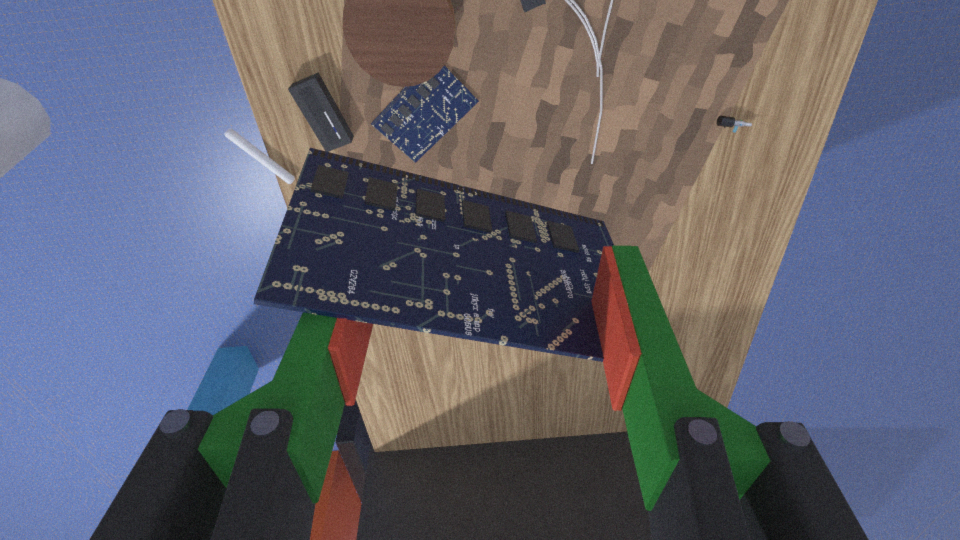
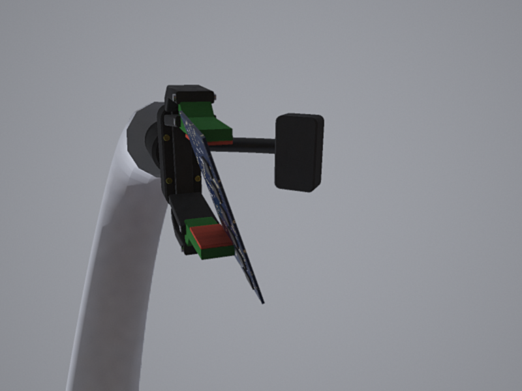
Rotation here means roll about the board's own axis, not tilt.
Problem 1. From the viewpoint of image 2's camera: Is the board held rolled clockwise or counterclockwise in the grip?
Counterclockwise

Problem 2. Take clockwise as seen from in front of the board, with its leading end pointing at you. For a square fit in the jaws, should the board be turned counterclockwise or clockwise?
Clockwise

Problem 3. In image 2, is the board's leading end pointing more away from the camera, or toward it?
Toward

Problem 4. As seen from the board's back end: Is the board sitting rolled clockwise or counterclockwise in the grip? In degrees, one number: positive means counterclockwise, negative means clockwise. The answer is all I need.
-19

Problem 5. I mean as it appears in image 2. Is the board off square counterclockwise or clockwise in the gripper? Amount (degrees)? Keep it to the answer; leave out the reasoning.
Counterclockwise, 19°
